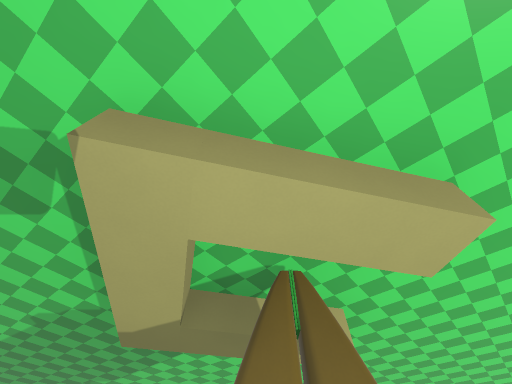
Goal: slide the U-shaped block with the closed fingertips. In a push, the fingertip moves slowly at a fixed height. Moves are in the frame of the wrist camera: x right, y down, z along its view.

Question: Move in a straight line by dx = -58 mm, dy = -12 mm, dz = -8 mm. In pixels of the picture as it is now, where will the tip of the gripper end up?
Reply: (149, 252)

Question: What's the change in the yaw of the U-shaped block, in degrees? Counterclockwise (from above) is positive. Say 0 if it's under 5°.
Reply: 0

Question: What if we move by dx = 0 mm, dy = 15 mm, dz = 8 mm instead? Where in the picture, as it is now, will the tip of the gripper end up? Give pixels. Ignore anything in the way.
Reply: (287, 300)

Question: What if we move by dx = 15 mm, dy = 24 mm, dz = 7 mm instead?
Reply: (319, 321)

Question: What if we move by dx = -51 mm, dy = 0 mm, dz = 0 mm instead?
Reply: (174, 275)
